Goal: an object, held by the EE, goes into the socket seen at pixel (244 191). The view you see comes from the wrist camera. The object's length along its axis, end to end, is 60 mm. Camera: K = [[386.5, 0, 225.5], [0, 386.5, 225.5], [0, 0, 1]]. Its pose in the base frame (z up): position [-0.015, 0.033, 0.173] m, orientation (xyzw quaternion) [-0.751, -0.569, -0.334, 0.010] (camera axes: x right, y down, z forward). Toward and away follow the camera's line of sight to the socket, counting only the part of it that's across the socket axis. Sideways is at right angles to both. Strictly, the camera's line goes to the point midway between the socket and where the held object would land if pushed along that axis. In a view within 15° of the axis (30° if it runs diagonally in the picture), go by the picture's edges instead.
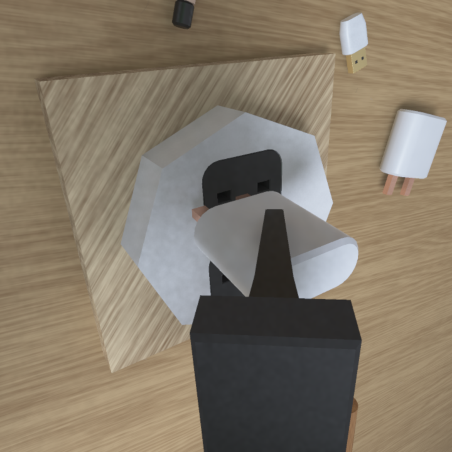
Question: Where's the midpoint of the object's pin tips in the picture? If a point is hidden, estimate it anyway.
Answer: [220, 204]

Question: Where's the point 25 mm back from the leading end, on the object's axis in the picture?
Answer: [252, 229]

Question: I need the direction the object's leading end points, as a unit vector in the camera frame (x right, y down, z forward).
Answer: [-0.52, -0.44, 0.74]

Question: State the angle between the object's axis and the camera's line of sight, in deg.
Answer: 40.0

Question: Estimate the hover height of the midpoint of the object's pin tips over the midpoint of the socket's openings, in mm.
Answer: 4

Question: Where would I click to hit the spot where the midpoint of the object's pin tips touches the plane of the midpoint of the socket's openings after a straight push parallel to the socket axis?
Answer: [215, 201]

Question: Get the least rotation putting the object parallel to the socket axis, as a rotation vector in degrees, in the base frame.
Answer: [0, -5, 0]

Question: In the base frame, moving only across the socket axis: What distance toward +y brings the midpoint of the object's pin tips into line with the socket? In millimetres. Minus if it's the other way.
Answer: 16

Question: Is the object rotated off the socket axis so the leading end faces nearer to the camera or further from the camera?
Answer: Nearer

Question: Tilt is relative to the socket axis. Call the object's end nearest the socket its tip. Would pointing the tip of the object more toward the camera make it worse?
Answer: Yes

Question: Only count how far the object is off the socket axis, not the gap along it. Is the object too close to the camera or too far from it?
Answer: Too close

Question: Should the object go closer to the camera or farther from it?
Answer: Farther

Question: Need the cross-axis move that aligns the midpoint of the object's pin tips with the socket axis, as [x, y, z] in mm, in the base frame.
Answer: [0.4, 15.8, 0.0]

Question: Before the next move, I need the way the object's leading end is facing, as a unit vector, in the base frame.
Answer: [-0.08, 0.00, -1.00]

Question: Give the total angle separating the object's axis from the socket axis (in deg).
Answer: 4.7
